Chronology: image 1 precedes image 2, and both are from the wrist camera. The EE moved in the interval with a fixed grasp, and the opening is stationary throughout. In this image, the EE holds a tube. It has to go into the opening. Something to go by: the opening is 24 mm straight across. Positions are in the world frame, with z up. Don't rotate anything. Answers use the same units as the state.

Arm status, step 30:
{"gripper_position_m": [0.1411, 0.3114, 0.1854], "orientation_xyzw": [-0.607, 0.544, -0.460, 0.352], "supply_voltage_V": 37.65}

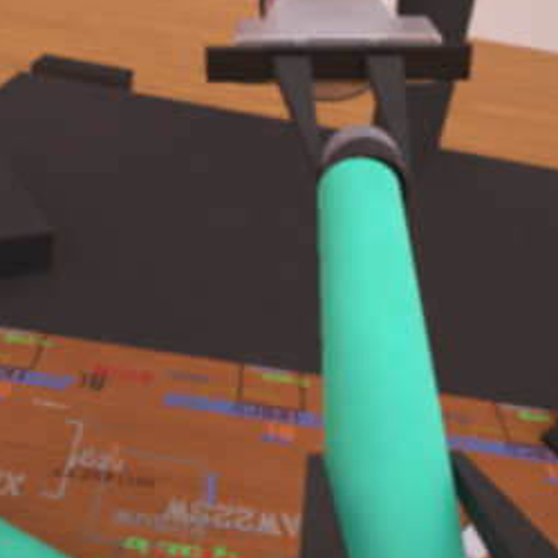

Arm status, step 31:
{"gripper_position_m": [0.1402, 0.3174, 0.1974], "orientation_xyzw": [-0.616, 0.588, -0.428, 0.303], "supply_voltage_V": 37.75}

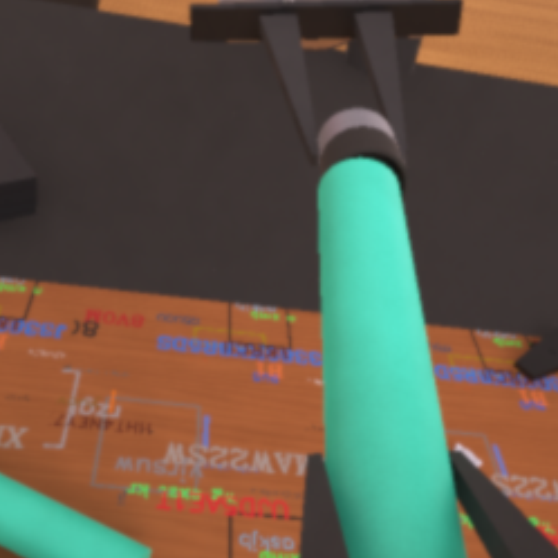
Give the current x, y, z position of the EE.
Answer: [0.1402, 0.3174, 0.1974]

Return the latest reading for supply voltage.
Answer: 37.75 V
